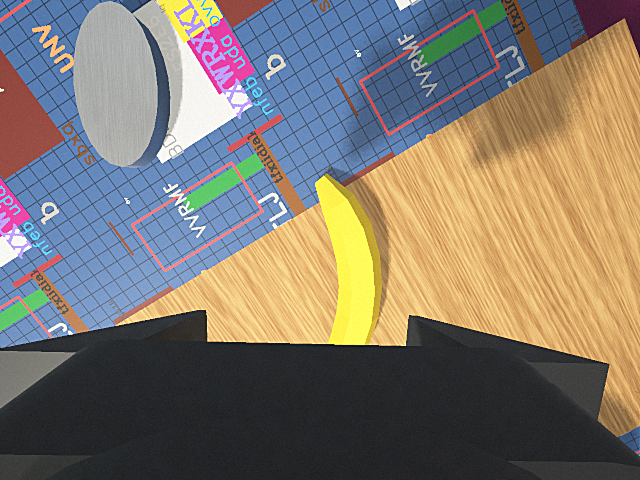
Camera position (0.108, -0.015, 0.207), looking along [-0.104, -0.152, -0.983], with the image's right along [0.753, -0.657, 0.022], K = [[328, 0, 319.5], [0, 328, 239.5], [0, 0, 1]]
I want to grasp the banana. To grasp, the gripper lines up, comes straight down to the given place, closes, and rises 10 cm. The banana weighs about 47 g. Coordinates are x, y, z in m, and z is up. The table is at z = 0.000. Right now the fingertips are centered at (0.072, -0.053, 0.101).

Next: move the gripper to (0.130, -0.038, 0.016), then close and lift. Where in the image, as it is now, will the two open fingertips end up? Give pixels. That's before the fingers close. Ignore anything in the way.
(307, 182) and (427, 186)

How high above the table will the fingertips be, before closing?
0.016 m

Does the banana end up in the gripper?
No

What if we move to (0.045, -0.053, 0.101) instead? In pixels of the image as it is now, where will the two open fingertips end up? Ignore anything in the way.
(152, 378) and (347, 382)

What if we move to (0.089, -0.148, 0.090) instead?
(406, 453) and (568, 455)

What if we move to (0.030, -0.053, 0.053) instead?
(177, 338) and (315, 341)

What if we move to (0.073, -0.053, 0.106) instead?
(205, 334) and (413, 339)

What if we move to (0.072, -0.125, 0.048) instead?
(333, 378) and (460, 380)

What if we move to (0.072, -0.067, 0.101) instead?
(236, 358) and (431, 362)

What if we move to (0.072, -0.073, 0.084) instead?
(255, 346) and (424, 350)

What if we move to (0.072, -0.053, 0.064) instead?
(232, 292) and (384, 297)
